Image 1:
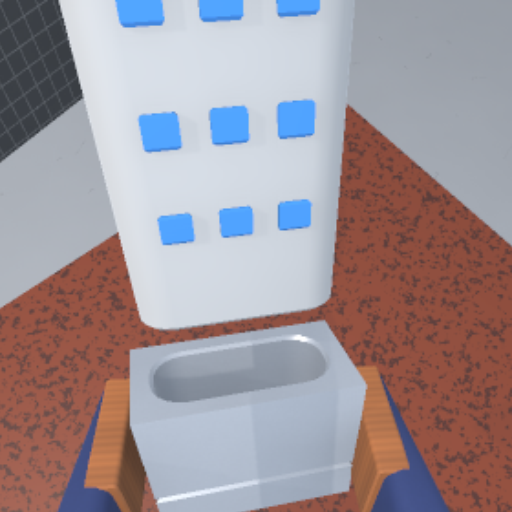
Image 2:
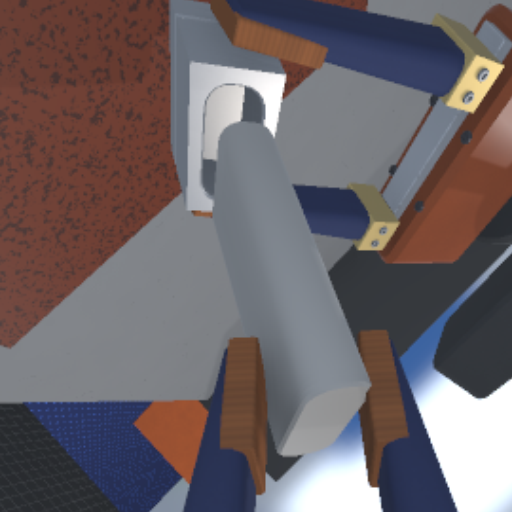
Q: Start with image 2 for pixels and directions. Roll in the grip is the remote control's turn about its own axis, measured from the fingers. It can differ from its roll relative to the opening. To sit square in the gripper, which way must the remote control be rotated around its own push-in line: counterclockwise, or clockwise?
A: It must be rotated counterclockwise, by 17 degrees.

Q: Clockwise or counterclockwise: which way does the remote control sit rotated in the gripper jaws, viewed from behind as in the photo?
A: Clockwise
